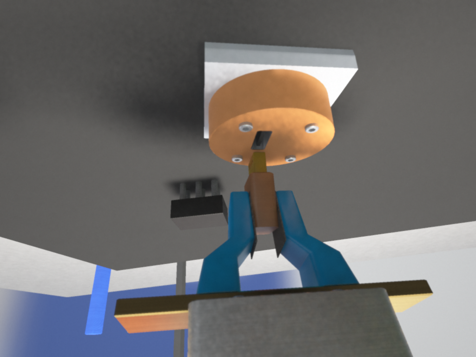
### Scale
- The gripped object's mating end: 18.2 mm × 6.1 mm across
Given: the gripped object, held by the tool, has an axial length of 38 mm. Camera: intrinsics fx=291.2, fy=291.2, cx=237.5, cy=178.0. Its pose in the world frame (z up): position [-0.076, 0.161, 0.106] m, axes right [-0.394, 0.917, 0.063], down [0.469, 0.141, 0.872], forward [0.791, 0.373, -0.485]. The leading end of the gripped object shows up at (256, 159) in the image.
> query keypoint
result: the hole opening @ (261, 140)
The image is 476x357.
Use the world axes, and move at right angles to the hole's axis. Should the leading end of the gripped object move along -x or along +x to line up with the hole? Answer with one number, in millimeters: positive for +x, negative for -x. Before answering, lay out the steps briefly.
Move right ≈ 3.0 mm, along [-0.49, 0.87, 0.03]
Move farther from the camera ≈ -16.0 mm, along [0.86, 0.49, -0.16]
x: 3.0 × -0.49 + -16.0 × 0.86 = -15.2 mm
So: -15.2
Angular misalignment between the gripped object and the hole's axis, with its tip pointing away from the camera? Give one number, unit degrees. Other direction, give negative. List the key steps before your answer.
If it were straight, the gripped object would be seen about 67° from end-on
It's seen about 67° from end-on
Its tail end leans 67 - 67 = 0°
So: 0
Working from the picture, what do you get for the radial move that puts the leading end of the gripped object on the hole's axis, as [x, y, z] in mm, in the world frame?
[-15.2, -5.1, 2.7]
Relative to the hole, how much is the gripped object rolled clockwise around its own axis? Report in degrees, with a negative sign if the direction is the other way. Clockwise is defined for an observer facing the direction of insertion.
0
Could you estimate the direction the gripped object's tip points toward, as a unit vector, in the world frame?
[-0.16, -0.06, -0.98]
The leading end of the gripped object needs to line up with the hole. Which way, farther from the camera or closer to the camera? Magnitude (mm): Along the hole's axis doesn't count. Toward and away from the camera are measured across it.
16.0 mm closer
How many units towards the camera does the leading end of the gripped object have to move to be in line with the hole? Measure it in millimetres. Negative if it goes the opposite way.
16.0
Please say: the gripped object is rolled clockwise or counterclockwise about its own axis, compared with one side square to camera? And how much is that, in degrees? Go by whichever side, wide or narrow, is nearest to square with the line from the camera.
12° clockwise
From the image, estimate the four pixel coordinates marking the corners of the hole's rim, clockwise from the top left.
(257, 131), (272, 131), (263, 149), (251, 149)
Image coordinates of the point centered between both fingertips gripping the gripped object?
(259, 201)
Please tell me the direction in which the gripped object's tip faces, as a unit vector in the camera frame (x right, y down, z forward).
[-0.05, -0.94, 0.33]
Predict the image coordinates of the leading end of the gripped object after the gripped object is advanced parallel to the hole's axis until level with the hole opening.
(255, 155)
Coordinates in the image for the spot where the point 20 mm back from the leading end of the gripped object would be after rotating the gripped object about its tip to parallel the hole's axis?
(258, 195)
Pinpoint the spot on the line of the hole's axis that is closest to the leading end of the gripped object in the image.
(261, 145)
